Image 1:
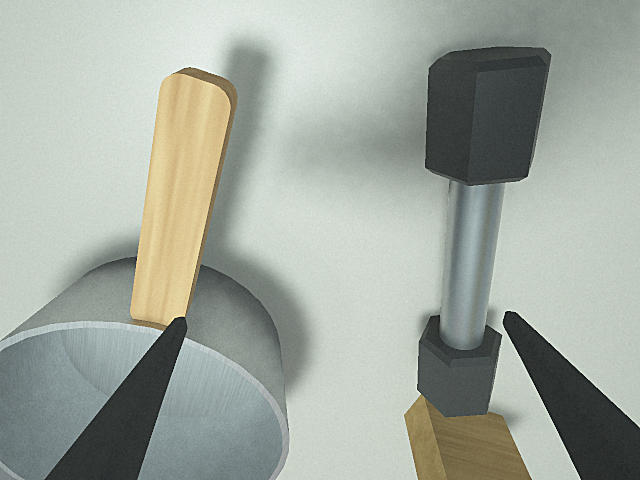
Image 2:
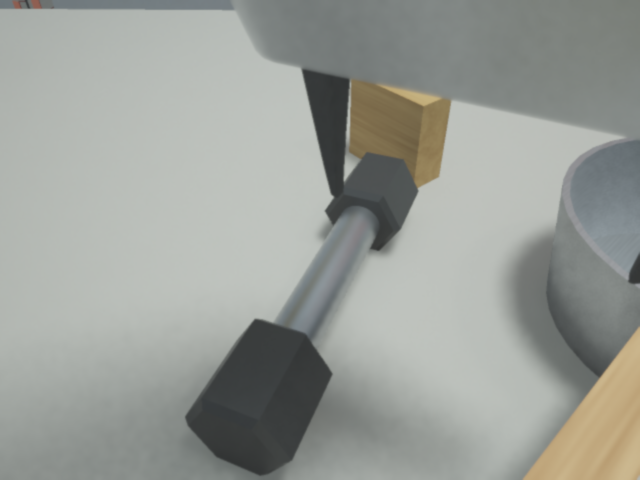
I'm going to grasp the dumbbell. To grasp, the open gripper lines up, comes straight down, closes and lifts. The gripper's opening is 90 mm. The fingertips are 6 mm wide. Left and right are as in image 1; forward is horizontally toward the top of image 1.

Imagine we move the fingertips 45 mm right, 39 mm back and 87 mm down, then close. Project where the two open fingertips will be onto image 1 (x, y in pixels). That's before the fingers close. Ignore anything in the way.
(331, 264) and (504, 261)

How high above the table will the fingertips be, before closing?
17 mm

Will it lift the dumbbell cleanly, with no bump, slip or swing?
Yes
